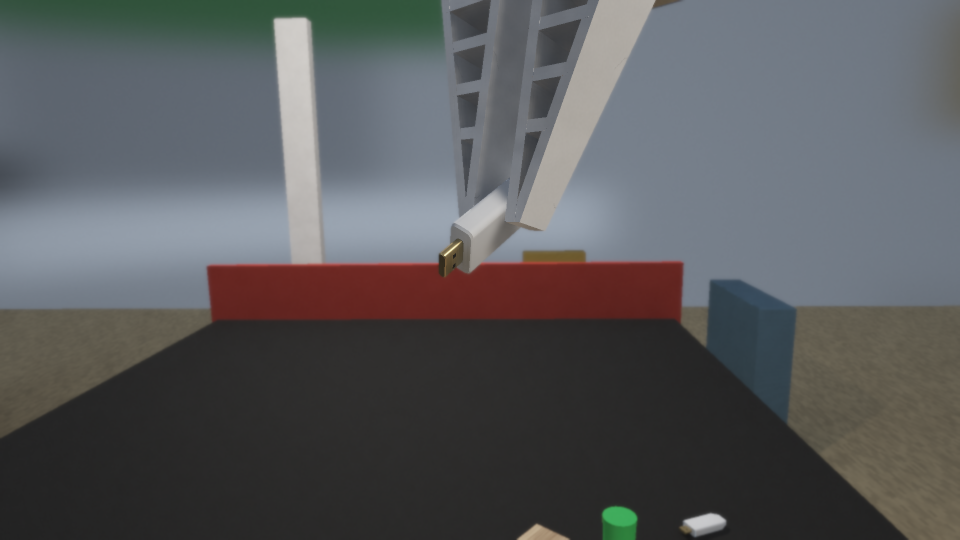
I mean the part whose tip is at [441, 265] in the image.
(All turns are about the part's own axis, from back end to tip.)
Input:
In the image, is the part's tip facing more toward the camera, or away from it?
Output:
Toward

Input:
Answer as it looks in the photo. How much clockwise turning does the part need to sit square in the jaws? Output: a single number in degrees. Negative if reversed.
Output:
-31.3
